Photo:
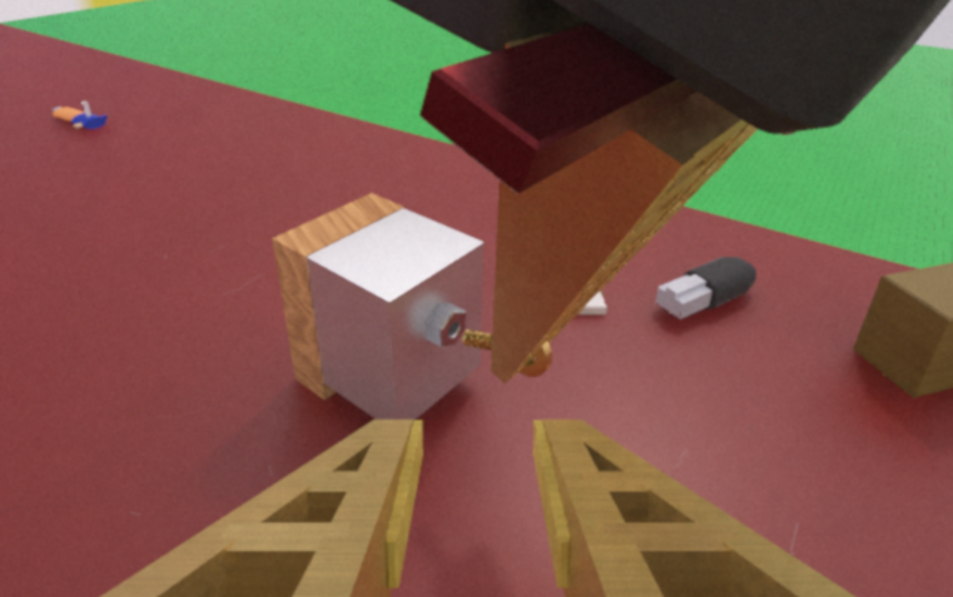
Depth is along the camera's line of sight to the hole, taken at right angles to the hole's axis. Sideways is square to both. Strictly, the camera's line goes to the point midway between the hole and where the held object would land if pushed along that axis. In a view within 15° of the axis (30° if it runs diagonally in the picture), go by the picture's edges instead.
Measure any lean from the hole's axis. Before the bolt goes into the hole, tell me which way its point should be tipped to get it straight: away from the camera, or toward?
Toward

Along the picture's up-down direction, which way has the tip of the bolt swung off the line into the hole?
Downward

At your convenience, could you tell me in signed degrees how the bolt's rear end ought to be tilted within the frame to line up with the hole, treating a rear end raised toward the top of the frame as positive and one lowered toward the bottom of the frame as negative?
-12°

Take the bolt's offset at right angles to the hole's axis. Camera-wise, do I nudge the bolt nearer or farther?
farther

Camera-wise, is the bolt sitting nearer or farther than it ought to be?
nearer

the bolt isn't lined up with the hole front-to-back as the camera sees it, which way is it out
forward, toward the camera
